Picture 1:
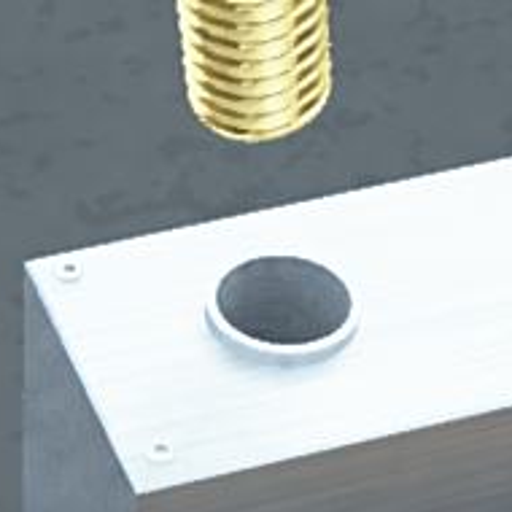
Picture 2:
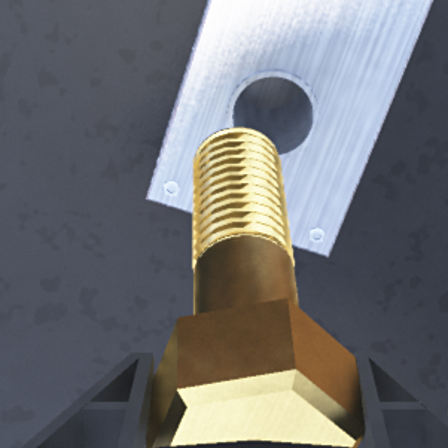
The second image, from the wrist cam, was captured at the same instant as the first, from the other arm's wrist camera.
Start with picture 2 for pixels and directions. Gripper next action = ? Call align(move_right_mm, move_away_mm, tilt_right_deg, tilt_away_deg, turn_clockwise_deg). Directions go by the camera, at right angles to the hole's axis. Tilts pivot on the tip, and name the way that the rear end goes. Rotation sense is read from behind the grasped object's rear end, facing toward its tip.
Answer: align(8.7, -1.7, -3, -15, 0)

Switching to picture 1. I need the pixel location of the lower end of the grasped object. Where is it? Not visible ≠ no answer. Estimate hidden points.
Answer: (260, 89)

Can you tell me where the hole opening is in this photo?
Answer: (283, 299)

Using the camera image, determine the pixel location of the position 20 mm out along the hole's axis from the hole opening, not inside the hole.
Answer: (300, 189)

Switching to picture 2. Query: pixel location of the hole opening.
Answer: (273, 116)

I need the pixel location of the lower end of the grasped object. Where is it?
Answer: (236, 162)

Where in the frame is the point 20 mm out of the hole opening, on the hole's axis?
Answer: (274, 139)

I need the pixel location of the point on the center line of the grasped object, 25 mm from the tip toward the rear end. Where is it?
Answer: (241, 229)

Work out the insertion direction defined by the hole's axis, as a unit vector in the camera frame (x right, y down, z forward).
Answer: [0.00, -0.39, 0.92]

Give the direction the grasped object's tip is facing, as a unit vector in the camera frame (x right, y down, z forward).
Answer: [-0.05, -0.61, 0.79]

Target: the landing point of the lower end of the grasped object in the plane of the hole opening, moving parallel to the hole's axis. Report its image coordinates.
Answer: (238, 123)

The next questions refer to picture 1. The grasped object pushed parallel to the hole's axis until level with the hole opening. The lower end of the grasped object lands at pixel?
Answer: (236, 273)
